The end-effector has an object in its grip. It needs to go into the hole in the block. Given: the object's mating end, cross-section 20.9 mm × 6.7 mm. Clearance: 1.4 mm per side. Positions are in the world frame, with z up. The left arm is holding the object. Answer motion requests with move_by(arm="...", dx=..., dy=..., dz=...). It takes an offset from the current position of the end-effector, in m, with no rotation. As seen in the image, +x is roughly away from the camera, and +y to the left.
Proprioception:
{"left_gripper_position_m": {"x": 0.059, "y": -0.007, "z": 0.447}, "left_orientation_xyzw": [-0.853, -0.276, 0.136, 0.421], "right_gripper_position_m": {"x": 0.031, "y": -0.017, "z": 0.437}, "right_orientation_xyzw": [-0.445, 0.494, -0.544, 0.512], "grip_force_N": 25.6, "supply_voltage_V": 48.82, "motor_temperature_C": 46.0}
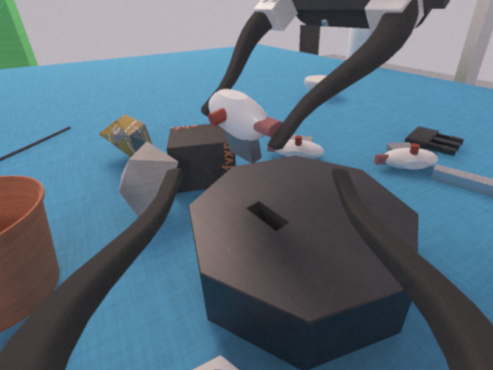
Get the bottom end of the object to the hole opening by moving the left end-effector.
move_by(arm="left", dx=-0.024, dy=-0.009, dz=-0.023)

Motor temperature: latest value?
46.0 C
